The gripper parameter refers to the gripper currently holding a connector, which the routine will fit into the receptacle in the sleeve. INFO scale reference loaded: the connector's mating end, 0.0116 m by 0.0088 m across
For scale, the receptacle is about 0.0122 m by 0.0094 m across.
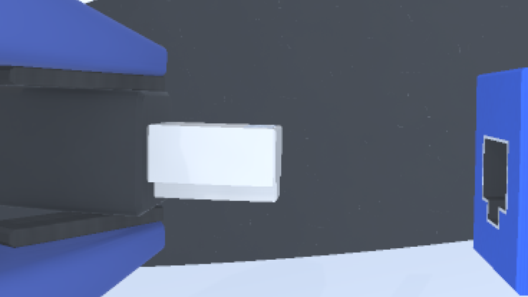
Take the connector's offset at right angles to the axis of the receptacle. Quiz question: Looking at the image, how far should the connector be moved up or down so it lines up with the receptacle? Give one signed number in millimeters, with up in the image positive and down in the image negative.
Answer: -1.8 mm
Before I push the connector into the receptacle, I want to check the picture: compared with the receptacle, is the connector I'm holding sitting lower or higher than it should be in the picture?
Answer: higher
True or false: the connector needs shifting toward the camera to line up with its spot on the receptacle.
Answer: True
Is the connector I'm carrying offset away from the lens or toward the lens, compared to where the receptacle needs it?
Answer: It's offset away from the lens.
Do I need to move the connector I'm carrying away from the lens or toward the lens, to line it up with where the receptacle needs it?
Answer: I need to move it toward the lens.
